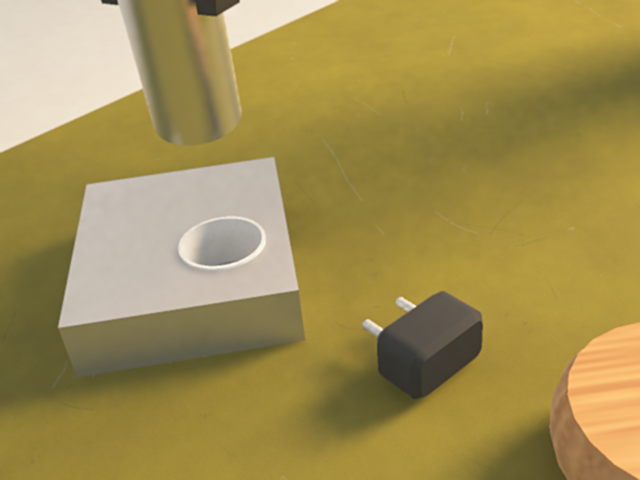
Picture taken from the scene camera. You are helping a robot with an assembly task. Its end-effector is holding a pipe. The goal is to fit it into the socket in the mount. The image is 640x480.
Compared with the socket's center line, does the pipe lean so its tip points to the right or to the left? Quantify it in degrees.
1.4° right
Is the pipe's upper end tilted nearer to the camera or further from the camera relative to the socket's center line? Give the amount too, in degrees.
10.3° nearer
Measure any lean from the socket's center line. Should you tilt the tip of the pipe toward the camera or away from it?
toward
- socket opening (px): (221, 241)
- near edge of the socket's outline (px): (226, 264)
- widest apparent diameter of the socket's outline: 81 px
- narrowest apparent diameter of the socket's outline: 46 px
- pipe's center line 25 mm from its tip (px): (185, 63)
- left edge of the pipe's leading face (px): (153, 125)
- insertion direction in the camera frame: [0.09, 0.81, 0.58]
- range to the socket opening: 35.1 cm
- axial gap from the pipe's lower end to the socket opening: 60.8 mm
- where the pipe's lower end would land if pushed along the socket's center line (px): (222, 241)
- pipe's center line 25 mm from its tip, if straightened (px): (185, 57)
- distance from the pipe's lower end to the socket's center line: 0.2 mm
